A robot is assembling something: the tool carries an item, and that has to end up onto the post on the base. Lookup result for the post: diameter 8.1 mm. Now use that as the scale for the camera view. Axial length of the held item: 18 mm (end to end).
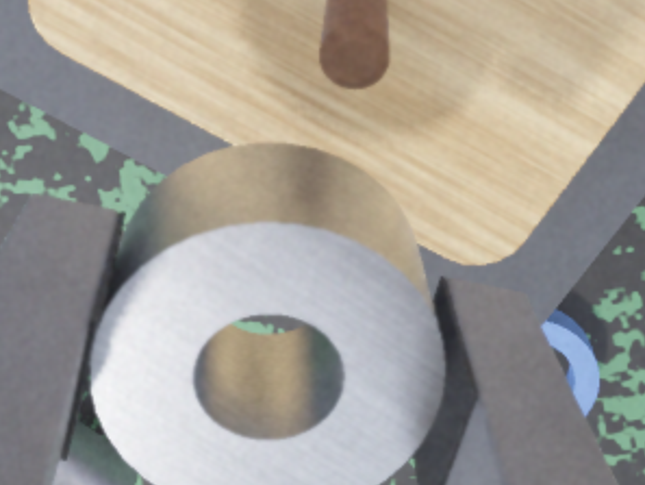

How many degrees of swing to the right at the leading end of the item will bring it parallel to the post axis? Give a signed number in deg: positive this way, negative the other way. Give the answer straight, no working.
5

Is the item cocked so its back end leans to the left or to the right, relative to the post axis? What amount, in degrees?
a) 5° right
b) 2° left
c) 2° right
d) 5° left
a

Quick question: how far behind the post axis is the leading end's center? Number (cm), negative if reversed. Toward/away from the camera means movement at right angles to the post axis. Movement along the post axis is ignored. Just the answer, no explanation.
2.78

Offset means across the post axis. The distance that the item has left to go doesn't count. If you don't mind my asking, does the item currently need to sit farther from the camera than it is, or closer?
closer
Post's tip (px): [354, 61]
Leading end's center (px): [269, 278]
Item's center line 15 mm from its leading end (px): [268, 360]
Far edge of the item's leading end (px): [256, 403]
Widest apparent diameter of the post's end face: 46 px
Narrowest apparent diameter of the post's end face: 42 px
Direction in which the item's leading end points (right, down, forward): [-0.03, -0.33, 0.94]
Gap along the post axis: 0.27 cm
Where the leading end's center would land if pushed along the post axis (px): [271, 265]
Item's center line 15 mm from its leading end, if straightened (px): [255, 360]
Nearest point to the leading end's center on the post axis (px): [353, 71]
